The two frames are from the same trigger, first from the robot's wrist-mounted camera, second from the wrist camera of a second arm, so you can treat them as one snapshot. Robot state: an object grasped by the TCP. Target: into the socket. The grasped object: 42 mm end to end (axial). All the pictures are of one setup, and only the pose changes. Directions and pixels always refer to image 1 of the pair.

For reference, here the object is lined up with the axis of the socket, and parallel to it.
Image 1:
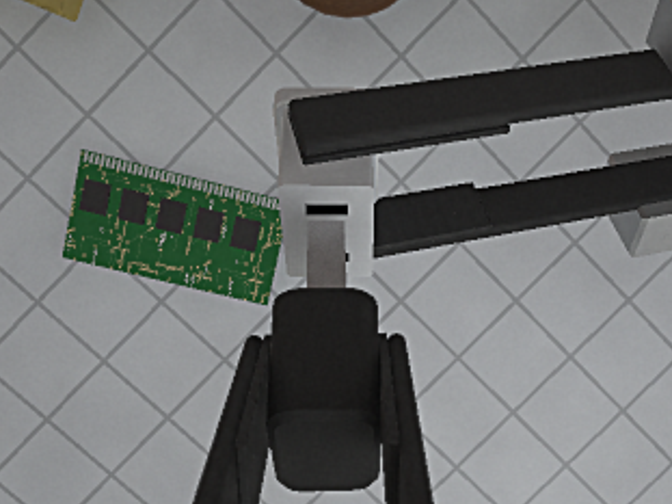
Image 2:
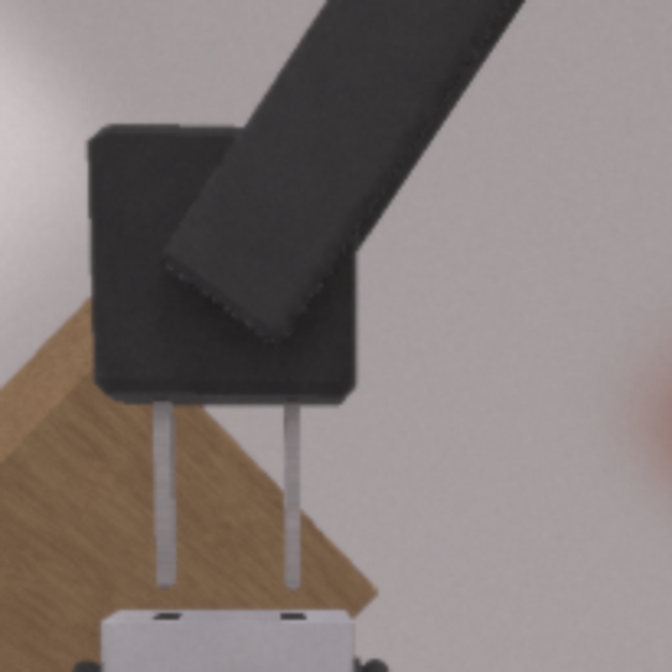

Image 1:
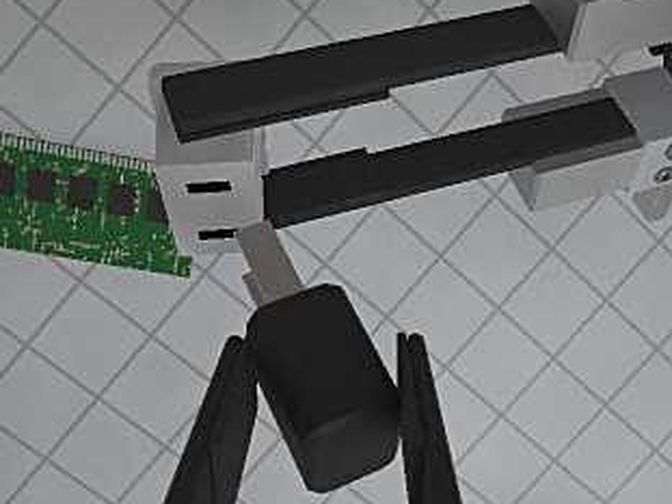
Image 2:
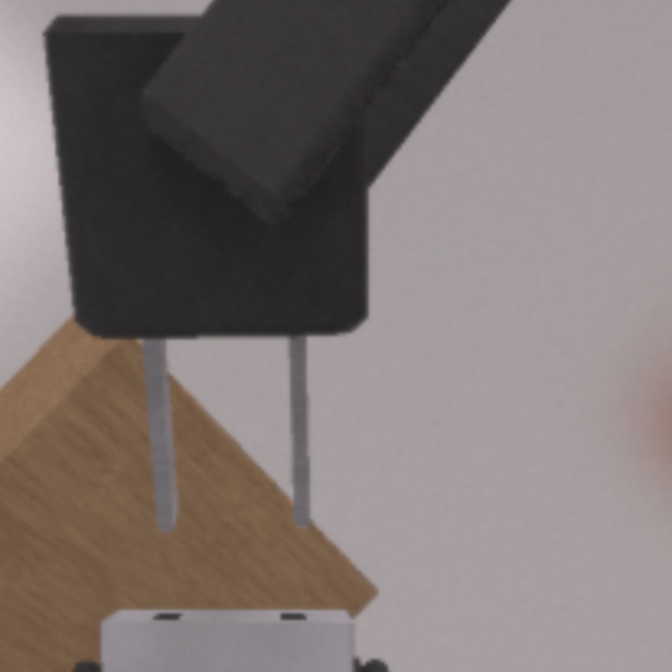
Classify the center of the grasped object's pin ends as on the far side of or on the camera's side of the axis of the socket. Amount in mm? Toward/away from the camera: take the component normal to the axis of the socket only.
2 mm to the camera's side

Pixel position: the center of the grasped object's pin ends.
[254, 249]

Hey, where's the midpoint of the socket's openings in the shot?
[214, 211]

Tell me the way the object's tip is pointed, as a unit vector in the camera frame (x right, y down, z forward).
[-0.46, -0.79, 0.41]

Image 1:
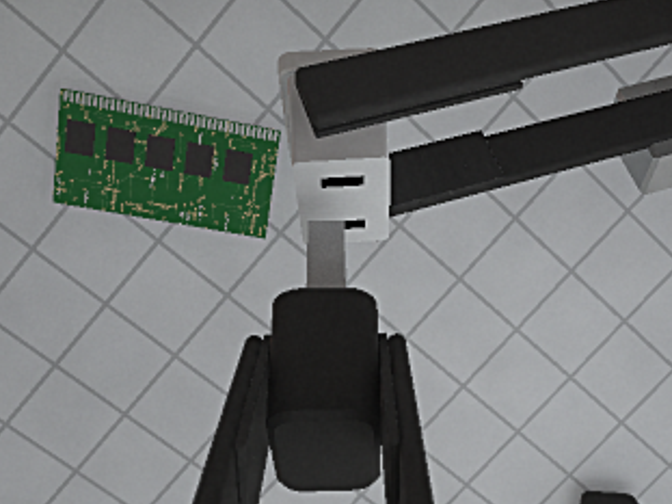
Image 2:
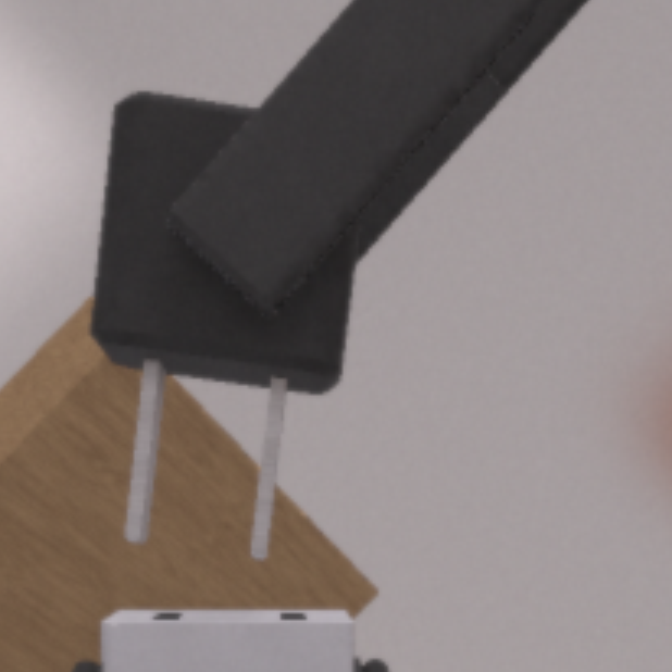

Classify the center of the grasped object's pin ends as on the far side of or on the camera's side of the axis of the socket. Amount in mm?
3 mm to the far side

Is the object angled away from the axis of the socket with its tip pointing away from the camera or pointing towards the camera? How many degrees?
7° away

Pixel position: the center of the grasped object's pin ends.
[328, 246]

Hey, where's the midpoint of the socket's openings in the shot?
[344, 204]

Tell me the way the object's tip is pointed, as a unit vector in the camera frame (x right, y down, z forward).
[-0.06, -0.83, 0.56]
